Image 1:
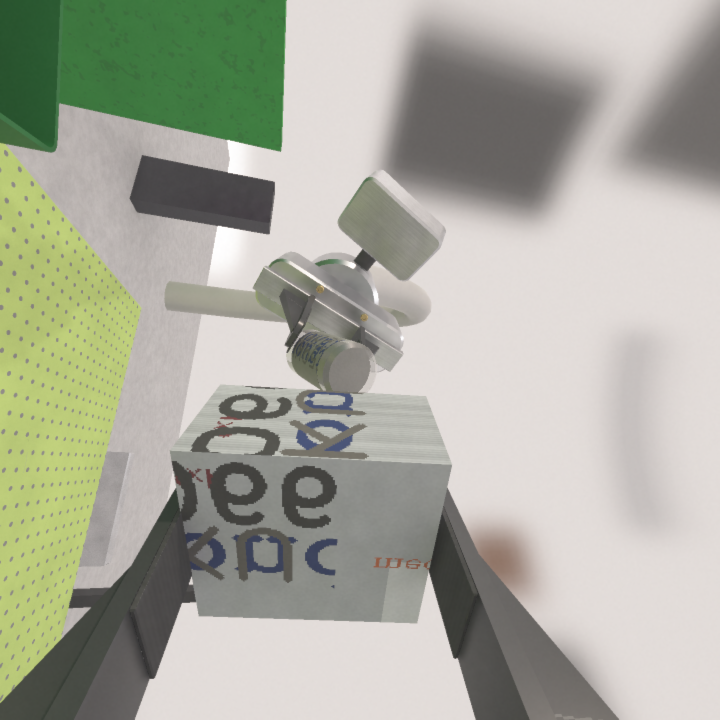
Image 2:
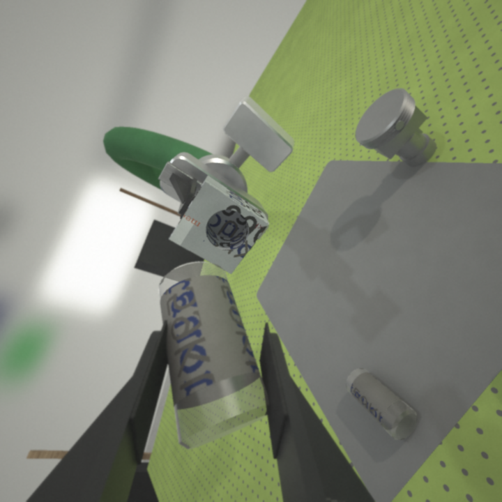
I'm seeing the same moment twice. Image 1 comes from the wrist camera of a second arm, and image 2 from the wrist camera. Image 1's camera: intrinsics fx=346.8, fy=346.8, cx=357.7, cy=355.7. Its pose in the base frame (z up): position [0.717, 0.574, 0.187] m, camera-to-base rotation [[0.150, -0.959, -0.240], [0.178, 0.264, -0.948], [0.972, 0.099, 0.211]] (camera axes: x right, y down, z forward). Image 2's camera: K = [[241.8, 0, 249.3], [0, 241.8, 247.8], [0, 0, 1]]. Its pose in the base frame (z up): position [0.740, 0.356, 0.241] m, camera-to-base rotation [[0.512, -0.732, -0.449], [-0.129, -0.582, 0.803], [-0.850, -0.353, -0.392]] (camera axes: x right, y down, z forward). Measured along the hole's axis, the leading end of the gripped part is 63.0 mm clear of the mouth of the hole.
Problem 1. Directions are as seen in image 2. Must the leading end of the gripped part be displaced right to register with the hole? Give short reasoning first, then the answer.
Leading end at (192, 279), hole at (227, 230)
Gap along the axis ≈ 63.0 mm
Pushed straight in, it lands at (205, 228)
Its miss has a component of 22.1 px left
Scale that way ≈ 1.55 px/mm
Offset = 22.1 / 1.55 = 14.3 mm
=> yes
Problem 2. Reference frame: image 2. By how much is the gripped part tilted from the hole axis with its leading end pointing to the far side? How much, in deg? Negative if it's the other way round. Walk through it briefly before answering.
If it were straight, the gripped part would be seen about 32° from end-on
It's seen about 57° from end-on
Its back end leans 57 - 32 = 25° to the far side, so its leading end points to the near side
=> -25
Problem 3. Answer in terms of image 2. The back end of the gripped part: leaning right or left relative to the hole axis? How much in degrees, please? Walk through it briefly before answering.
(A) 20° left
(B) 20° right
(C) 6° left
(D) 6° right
Leading end at (192, 279)
50 mm back along its center line: (226, 418)
If it were straight, that would be at (162, 395)
The difference has a component of 66.0 px right
At about 3.92 px/mm, that's 66.0 / 3.92 = 16.8 mm
Its back end leans asin(16.8 / 50) = 20° that way, so its leading end points left
=> B
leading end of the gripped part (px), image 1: (353, 373)
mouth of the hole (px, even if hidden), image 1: (305, 452)
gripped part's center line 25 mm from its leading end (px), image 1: (329, 362)
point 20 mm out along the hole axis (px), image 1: (313, 411)
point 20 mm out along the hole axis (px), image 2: (227, 242)
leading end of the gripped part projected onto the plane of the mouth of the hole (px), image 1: (352, 475)
